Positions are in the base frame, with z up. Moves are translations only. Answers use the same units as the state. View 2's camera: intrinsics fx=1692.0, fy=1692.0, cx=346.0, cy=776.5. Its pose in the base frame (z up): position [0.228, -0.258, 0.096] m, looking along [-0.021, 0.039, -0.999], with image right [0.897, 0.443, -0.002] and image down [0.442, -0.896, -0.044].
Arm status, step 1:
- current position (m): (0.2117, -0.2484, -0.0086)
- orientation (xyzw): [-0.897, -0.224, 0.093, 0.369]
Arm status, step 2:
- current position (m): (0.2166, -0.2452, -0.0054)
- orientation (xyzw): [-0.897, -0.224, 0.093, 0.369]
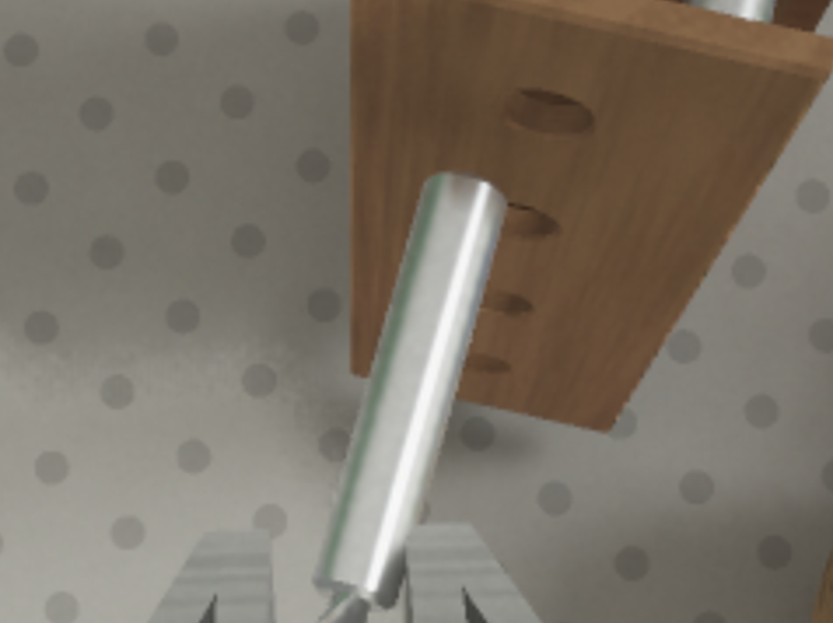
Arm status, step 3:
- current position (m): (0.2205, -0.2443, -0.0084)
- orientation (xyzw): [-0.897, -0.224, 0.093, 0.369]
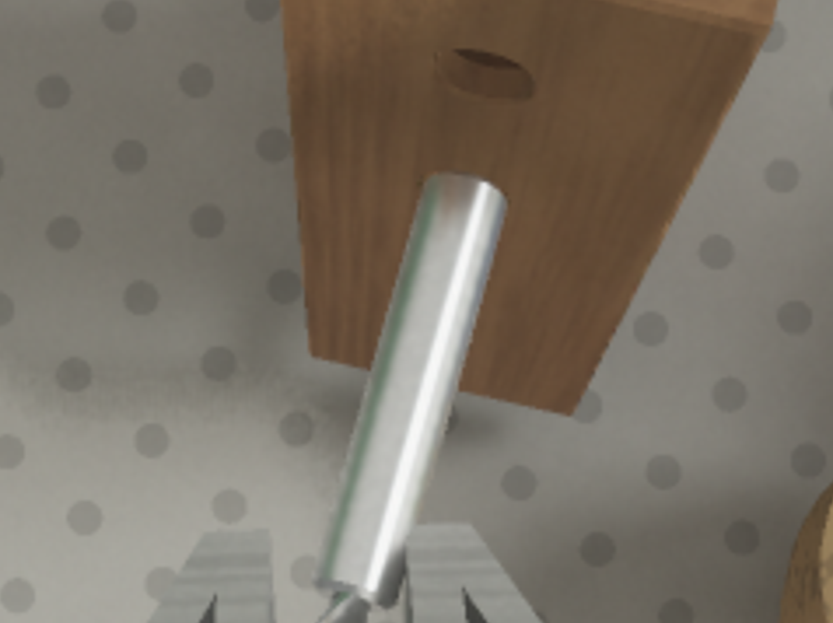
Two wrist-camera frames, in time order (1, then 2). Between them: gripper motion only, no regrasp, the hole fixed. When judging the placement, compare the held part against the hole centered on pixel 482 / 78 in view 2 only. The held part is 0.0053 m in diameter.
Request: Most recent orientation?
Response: [-0.897, -0.224, 0.093, 0.369]
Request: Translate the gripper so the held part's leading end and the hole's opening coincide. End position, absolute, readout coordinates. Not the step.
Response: (0.2191, -0.2405, -0.0024)
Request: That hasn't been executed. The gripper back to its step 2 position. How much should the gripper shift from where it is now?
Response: (-0.0039, -0.0009, 0.0030)
